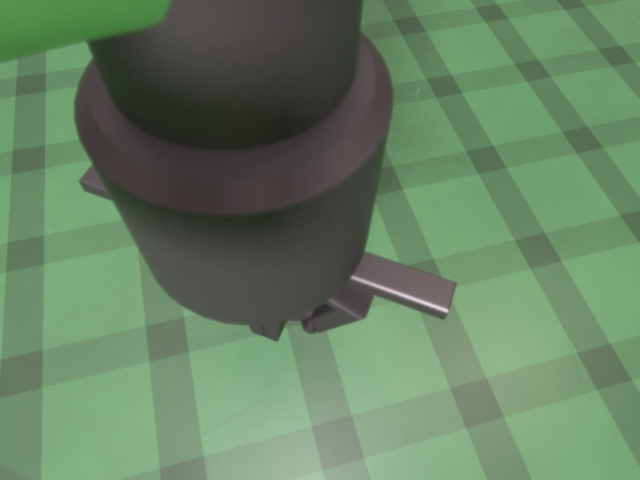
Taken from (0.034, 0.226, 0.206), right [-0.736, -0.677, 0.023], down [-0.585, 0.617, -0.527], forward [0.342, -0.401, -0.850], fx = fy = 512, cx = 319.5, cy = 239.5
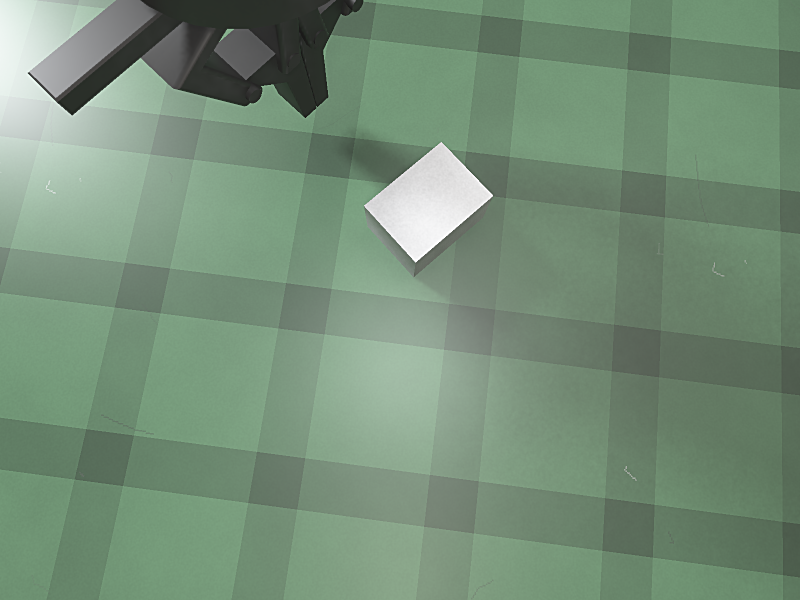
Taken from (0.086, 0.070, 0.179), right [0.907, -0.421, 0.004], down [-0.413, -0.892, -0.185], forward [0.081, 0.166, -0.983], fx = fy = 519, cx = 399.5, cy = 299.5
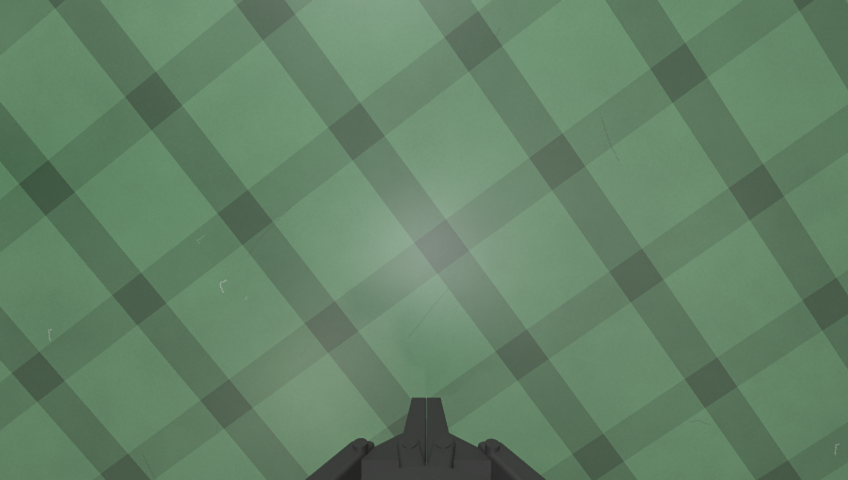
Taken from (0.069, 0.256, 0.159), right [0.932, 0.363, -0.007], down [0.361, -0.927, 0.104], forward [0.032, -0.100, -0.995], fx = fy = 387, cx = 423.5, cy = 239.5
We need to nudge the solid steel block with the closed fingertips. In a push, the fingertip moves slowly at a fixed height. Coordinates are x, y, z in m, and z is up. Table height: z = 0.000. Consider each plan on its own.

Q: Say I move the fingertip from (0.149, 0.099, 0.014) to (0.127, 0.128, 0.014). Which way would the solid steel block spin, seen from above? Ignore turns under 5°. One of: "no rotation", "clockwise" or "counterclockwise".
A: counterclockwise

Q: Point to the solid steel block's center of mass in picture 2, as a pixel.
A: (426, 212)

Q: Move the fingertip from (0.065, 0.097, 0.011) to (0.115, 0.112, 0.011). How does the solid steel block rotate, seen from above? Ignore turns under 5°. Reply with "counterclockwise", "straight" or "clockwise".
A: counterclockwise

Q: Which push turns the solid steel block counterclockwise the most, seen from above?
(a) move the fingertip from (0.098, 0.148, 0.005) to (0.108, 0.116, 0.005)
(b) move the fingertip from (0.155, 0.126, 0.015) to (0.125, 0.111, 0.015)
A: (a)

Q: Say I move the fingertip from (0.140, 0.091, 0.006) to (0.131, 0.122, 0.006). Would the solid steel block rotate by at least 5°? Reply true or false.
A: true
